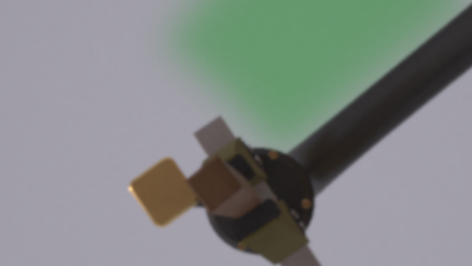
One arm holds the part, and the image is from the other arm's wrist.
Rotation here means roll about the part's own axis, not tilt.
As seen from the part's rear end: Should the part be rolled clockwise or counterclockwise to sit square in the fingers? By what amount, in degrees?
Counterclockwise, 5.2°
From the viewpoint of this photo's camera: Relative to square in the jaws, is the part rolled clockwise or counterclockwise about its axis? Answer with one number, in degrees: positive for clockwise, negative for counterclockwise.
-5.2
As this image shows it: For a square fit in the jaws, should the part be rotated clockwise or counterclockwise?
Clockwise
